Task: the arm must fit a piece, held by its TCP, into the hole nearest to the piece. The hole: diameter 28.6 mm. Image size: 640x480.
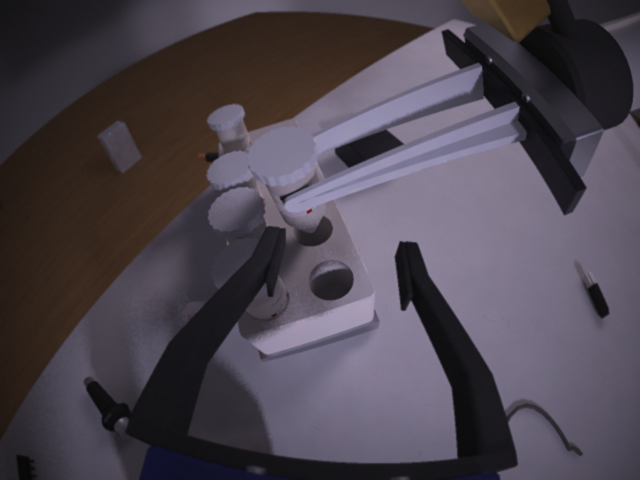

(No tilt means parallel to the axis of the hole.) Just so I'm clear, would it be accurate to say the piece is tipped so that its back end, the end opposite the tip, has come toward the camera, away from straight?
Yes
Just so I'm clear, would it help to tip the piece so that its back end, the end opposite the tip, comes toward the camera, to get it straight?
No
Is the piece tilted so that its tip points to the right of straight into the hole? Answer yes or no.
yes
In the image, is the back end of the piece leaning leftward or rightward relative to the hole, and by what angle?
Leftward, 3°
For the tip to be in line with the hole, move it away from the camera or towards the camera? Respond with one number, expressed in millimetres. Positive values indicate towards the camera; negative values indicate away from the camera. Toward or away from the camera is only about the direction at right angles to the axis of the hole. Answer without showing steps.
0
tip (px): (310, 228)
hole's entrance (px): (312, 229)
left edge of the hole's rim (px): (293, 234)
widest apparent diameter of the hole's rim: 40 px
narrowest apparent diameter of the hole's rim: 32 px
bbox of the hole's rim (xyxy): [292, 214, 332, 246]
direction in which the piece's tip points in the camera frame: [0.17, 0.46, 0.87]
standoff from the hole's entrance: 2 mm
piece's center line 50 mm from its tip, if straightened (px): (297, 176)
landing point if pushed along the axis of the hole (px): (311, 230)
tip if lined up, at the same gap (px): (312, 228)
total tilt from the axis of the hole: 8°
